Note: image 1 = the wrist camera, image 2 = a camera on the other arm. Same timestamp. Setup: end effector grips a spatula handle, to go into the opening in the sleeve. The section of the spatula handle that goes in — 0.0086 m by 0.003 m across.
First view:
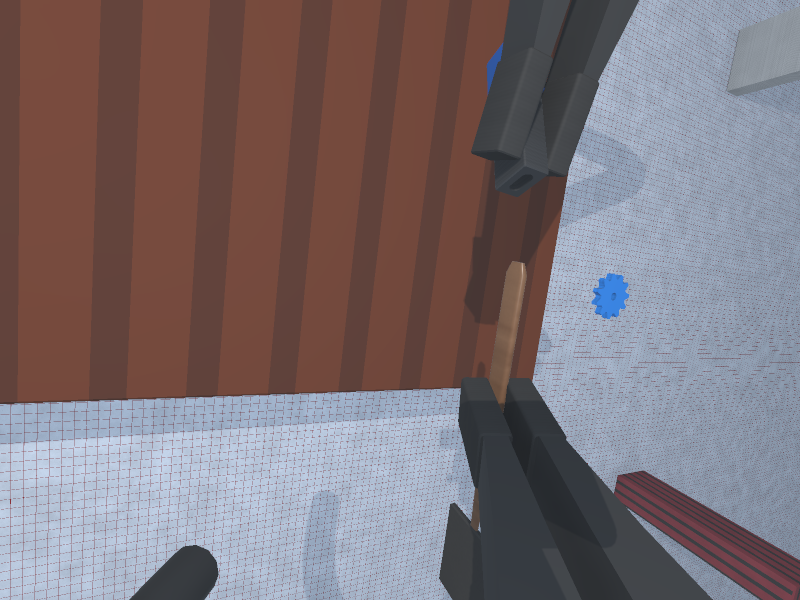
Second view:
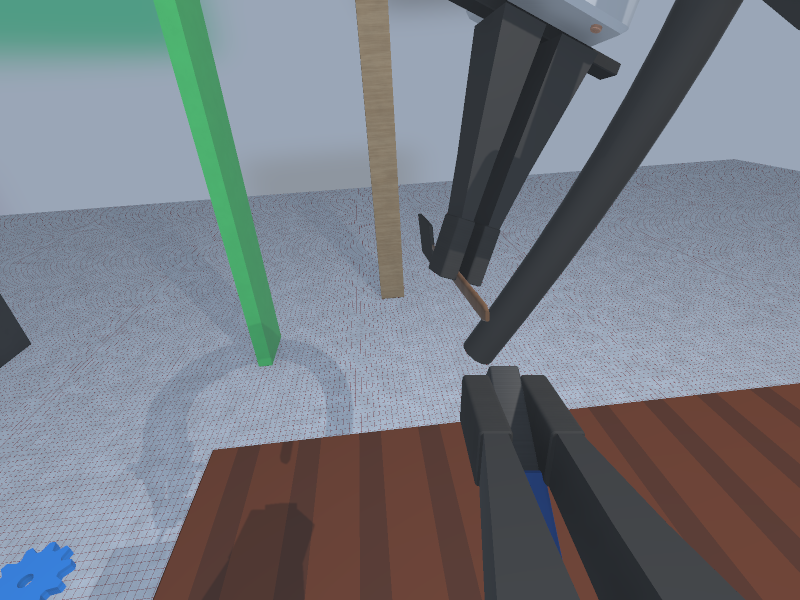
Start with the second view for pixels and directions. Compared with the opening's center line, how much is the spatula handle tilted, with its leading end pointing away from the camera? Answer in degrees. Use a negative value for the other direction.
-26
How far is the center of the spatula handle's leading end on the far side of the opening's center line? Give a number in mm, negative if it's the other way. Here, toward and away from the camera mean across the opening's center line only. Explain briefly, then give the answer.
The second view: leading end at [487, 316], opening at [499, 375]
The first view: leading end at [518, 262], opening at [521, 182]
Let g be the gap along the axis, d the offset away from the second view's camera, and s the offset to the right in the second view
s ≈ -0.8 mm
In the second view it looks 25.5 mm out along the axis: 0.91 g - 0.42 d = 25.5
In the first view it looks -2.5 mm across the axis (right is positive): -0.85 d - 0.53 s = -2.5
Solving: g = 29.6 mm, d = 3.4 mm
Answer: 3.4
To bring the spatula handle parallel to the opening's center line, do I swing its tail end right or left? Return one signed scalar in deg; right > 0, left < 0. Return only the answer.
16
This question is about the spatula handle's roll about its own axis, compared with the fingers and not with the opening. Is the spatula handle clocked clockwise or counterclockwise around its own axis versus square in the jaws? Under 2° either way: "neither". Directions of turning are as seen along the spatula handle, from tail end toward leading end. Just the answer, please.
clockwise
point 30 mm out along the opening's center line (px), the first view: [526, 259]
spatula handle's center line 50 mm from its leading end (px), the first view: [495, 397]
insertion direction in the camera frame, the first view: [0.04, -0.95, 0.32]
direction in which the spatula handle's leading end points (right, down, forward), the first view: [0.10, -0.97, -0.20]
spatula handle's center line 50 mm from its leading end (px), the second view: [455, 276]
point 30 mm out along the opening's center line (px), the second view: [488, 310]
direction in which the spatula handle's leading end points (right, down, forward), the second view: [0.15, 0.41, -0.90]
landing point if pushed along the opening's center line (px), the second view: [497, 379]
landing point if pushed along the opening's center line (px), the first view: [514, 187]
